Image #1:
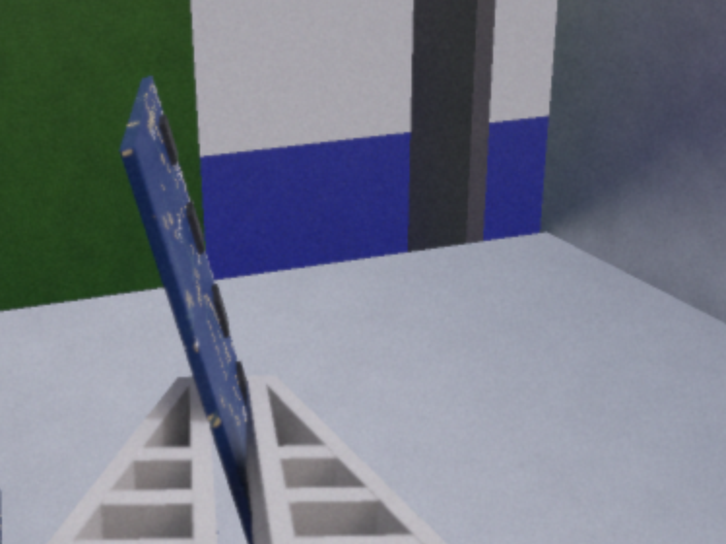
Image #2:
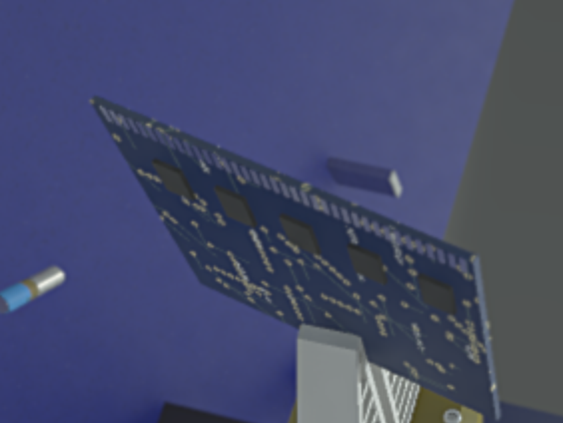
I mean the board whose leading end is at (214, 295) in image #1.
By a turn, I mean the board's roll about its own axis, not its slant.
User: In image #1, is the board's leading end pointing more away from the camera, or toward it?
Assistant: Away

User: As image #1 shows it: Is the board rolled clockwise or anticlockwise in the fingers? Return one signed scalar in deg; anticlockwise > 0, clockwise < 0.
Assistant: 16.3

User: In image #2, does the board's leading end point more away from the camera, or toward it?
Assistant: Toward

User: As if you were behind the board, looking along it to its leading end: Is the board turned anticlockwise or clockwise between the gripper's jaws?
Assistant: Anticlockwise

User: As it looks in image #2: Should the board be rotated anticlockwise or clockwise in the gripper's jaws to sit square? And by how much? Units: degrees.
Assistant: Anticlockwise, 16.3 degrees

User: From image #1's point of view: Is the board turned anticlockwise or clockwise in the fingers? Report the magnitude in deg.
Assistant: Anticlockwise, 16.3 degrees
